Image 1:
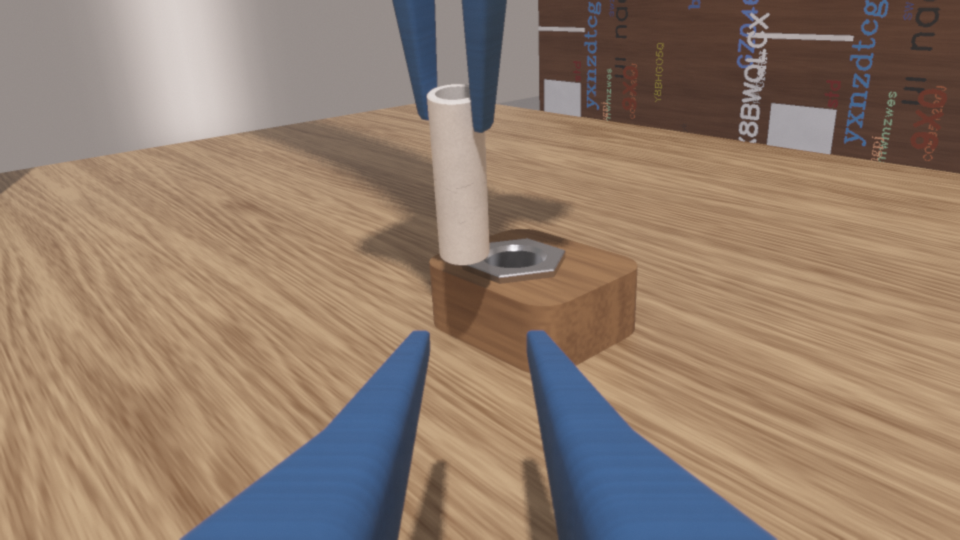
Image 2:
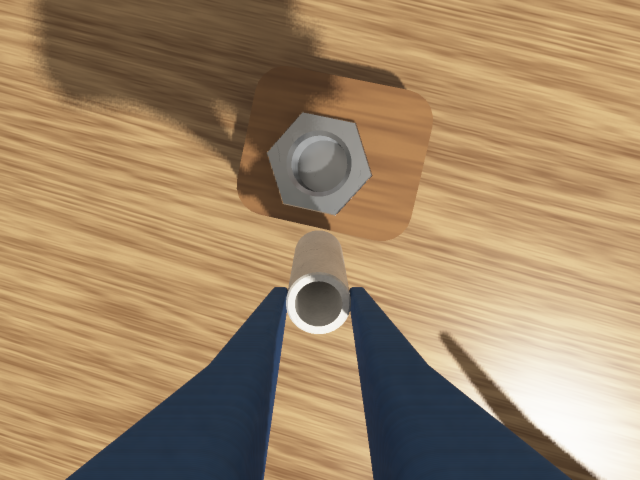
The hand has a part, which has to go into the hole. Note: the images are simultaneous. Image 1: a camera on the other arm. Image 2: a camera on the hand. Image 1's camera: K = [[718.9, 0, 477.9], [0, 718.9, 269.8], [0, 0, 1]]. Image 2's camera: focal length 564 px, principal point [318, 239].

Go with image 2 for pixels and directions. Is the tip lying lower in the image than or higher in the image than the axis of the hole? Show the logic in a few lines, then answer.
Tip at [318, 253], hole at [318, 163]
Gap along the axis ≈ 13.3 mm
Pushed straight in, it lands at [322, 250]
Its miss has a component of 86.9 px toward the bottom of the picture
Scale that way ≈ 2.59 px/mm
Offset = 86.9 / 2.59 = 33.6 mm
Final answer: Lower

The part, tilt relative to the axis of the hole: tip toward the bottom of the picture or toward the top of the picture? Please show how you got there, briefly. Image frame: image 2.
Tip at [318, 253]
50 mm back along its center line: [318, 296]
If it were straight, that would be at [299, 270]
The difference has a component of 25.7 px toward the bottom of the picture
At about 3.57 px/mm, that's 25.7 / 3.57 = 7.2 mm
Its rear end leans asin(7.2 / 50) = 8° that way, so its tip points toward the top of the picture
Final answer: Up

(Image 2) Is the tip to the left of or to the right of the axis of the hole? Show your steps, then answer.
Tip at [318, 253], hole at [318, 163]
Gap along the axis ≈ 13.3 mm
Pushed straight in, it lands at [322, 250]
Its miss has a component of 3.5 px to the right
Scale that way ≈ 2.57 px/mm
Offset = 3.5 / 2.57 = 1.4 mm
Final answer: Right

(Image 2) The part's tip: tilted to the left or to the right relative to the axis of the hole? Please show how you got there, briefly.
Tip at [318, 253]
50 mm back along its center line: [318, 296]
If it were straight, that would be at [299, 270]
The difference has a component of 19.0 px to the right
At about 3.57 px/mm, that's 19.0 / 3.57 = 5.3 mm
Its rear end leans asin(5.3 / 50) = 6° that way, so its tip points to the left
Final answer: Left
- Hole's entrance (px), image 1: [514, 256]
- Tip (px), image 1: [464, 251]
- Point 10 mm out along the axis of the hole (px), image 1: [513, 231]
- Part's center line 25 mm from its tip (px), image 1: [460, 186]
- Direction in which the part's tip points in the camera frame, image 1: [0.04, 0.84, 0.54]
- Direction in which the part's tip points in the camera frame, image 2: [0.00, -0.21, 0.98]
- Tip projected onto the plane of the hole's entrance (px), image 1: [466, 286]

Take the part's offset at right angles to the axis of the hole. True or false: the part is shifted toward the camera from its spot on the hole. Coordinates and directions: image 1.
True

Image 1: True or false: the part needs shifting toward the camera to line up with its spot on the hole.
False
